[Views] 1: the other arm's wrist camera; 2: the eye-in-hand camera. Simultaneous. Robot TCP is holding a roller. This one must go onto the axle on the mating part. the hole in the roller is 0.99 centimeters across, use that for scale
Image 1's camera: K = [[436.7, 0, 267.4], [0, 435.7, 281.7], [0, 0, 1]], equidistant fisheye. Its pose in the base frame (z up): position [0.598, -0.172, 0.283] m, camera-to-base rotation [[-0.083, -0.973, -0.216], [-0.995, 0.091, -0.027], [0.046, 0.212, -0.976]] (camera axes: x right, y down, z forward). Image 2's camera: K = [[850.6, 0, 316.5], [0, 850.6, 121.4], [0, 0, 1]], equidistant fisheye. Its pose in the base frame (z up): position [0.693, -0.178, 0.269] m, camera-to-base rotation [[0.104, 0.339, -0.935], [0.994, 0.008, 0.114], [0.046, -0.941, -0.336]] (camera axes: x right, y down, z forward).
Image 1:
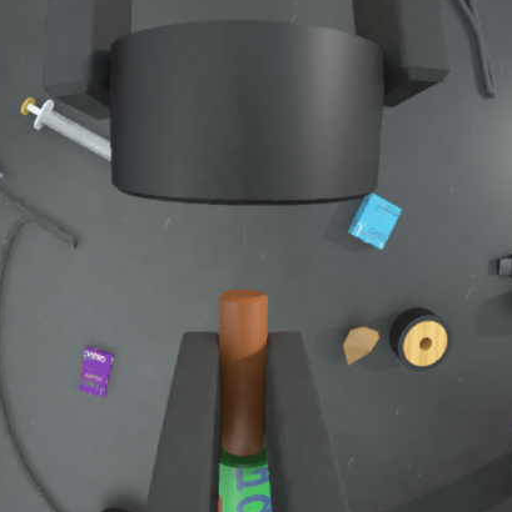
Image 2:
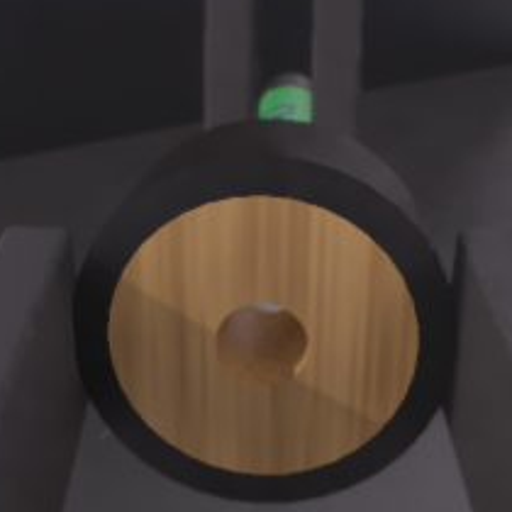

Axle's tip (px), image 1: (243, 293)
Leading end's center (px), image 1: (244, 181)
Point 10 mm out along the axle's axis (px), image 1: (243, 242)
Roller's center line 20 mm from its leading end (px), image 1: (247, 54)
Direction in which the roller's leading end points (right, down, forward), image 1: [-0.03, 0.93, 0.36]
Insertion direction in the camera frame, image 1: [-0.02, 0.98, 0.19]
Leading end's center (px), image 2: (271, 275)
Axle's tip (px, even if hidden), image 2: (276, 280)
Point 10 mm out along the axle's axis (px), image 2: (273, 316)
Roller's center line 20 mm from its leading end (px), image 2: (262, 342)
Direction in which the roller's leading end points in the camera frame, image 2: [0.00, -0.18, 0.98]
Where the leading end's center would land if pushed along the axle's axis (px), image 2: (278, 202)
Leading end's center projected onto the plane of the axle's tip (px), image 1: (242, 311)
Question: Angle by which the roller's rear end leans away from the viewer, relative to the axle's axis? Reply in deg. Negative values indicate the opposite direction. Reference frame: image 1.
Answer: -10
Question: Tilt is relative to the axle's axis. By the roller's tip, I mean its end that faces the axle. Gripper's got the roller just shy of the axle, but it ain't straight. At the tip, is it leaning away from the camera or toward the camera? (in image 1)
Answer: Away
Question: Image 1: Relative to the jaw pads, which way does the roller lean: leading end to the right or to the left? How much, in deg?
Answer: Left, 4°
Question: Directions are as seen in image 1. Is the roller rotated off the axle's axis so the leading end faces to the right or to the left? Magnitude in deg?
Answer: 0°
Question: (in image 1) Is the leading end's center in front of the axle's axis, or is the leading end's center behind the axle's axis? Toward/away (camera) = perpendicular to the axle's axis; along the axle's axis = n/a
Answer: In front
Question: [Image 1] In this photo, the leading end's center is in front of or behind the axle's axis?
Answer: In front
